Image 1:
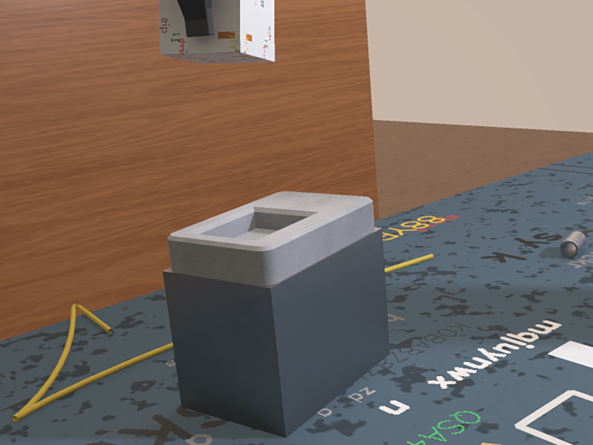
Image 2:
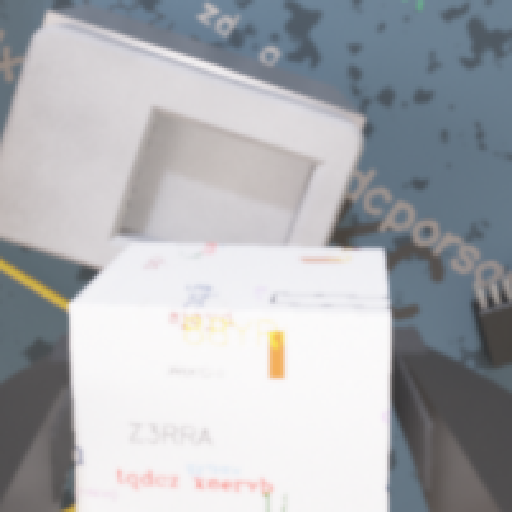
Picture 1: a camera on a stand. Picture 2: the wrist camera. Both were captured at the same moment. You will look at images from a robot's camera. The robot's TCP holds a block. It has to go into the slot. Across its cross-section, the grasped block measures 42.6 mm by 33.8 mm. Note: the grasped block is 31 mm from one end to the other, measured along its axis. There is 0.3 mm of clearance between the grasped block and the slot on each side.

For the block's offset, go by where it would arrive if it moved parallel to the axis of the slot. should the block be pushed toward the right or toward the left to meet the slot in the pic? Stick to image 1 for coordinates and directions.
toward the right
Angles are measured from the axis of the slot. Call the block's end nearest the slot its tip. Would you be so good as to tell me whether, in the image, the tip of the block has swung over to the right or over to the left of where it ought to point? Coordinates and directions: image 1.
It has swung 6° over to the left.
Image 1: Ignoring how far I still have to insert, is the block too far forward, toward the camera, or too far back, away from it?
It's too far forward.
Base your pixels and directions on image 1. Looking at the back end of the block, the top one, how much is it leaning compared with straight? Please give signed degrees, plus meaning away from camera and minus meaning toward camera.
+8°
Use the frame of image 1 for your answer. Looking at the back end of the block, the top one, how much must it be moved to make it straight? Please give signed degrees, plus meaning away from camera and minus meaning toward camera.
-8°
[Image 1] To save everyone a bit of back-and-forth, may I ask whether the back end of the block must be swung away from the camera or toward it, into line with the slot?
Toward
